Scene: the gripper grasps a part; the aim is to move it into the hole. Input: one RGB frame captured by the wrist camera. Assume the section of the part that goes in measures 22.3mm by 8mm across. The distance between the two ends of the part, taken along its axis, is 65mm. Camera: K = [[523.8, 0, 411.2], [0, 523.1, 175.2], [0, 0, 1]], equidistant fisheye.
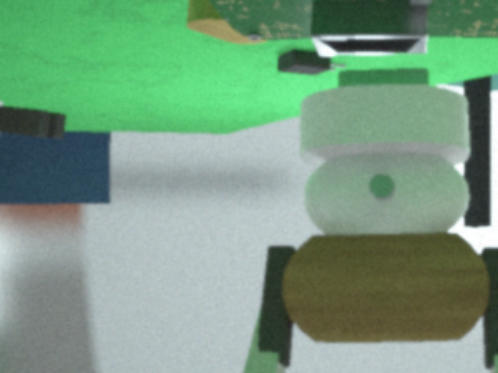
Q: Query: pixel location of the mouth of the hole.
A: (370, 45)
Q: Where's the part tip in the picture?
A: (383, 74)
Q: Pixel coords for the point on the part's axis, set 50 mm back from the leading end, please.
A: (387, 275)
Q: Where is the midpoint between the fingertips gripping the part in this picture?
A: (388, 252)
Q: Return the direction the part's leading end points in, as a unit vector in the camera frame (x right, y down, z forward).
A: [-0.02, -0.99, 0.16]
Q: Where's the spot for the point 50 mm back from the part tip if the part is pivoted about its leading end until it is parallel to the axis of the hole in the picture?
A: (382, 274)
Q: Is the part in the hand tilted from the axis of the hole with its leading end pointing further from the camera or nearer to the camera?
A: further
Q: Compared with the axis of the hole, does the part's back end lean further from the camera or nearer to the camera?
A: nearer
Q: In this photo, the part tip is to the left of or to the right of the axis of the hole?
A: right
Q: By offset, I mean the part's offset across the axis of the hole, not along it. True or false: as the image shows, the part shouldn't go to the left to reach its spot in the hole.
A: False
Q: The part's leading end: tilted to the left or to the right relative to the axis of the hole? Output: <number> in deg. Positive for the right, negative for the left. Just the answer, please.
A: -1
